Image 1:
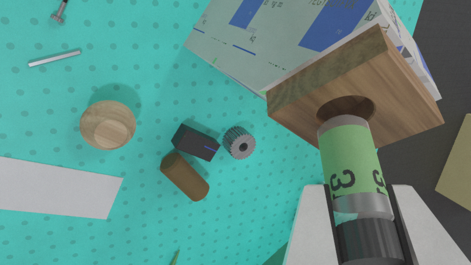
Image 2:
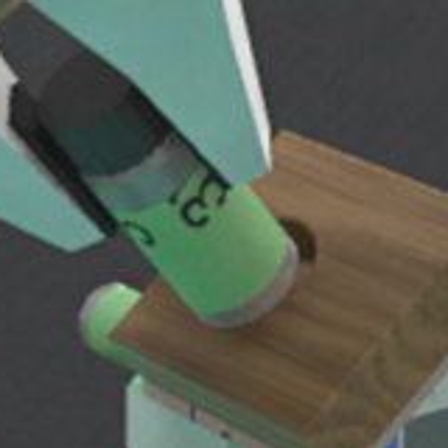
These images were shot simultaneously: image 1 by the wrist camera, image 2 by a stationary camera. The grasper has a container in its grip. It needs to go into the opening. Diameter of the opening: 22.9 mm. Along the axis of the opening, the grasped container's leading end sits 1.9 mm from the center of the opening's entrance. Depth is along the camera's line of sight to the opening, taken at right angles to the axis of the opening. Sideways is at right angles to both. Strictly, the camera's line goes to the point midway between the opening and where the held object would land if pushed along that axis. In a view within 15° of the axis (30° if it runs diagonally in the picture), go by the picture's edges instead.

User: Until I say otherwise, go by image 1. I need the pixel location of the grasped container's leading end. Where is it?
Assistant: (341, 126)
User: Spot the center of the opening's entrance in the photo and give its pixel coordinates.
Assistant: (344, 114)
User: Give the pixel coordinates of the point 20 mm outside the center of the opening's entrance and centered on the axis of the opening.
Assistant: (354, 157)
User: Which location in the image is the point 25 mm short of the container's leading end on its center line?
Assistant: (353, 181)
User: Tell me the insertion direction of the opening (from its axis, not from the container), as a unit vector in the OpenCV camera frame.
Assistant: [0.01, -0.83, 0.56]
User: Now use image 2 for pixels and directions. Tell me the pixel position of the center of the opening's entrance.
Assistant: (257, 268)
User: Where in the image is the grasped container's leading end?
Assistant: (251, 286)
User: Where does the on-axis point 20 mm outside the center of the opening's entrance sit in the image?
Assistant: (200, 198)
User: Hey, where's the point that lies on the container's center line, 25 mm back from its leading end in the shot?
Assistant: (178, 197)
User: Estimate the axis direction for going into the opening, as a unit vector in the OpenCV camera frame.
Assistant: [0.53, 0.61, 0.58]
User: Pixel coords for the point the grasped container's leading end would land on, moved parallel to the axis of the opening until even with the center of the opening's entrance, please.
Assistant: (256, 293)
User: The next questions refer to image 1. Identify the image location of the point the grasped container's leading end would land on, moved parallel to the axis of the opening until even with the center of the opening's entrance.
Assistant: (340, 122)
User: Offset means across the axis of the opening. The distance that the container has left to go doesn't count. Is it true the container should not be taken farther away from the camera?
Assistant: Yes
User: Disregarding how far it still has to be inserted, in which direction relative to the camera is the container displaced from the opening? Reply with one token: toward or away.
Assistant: away
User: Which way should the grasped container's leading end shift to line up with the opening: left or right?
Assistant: Right
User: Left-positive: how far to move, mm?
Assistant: -2.3 mm
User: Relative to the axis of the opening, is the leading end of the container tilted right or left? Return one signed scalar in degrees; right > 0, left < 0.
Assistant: 0
